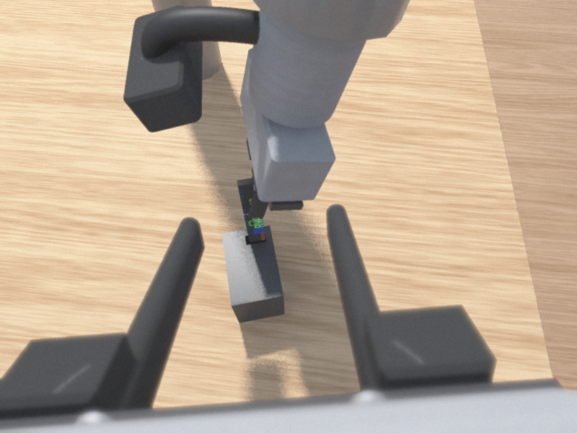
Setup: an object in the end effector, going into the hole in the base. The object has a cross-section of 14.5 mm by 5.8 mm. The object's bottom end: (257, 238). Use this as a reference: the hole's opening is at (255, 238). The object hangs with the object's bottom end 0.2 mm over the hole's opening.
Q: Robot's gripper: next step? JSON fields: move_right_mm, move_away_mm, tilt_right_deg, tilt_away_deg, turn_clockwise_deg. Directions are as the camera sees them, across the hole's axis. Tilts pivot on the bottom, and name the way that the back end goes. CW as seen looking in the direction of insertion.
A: {"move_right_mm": -1.4, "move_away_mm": 0.1, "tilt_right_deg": 0, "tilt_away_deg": 0, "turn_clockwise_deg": 0}
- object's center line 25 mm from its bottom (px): (254, 225)
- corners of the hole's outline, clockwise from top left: (244, 235), (264, 232), (266, 241), (246, 245)
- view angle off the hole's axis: 26 degrees
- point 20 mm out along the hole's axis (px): (253, 228)
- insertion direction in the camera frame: [0.01, 0.49, 0.87]
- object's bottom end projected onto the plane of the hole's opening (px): (257, 238)
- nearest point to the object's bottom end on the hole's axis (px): (255, 238)
